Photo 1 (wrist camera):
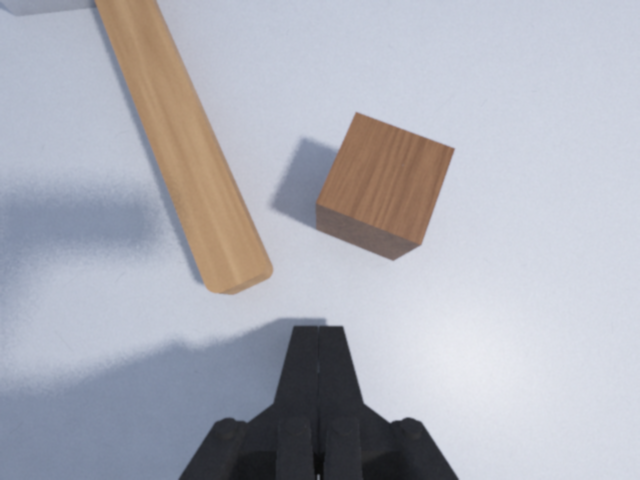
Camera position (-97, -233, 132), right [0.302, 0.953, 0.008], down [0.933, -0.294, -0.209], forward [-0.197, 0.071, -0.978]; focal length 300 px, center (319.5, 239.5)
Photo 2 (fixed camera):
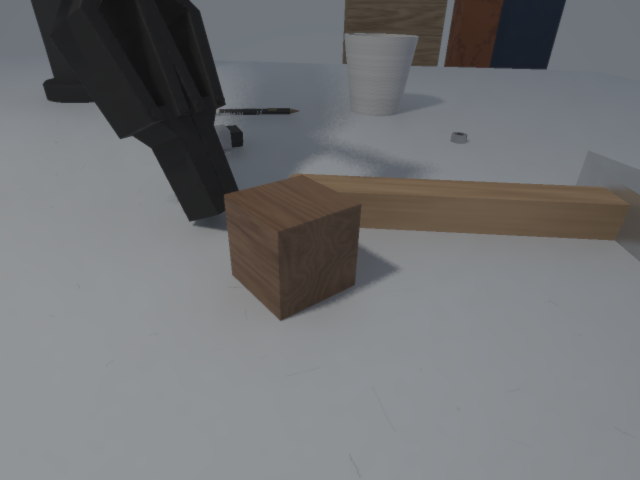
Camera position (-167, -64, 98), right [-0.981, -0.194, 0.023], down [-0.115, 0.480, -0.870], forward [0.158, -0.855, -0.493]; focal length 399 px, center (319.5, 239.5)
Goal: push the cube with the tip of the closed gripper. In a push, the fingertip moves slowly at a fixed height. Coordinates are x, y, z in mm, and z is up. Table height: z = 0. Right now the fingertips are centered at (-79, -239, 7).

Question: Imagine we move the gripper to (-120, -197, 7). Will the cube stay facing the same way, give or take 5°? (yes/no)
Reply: no

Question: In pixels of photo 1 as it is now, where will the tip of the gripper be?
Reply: (381, 226)

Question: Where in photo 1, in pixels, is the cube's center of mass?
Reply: (376, 194)
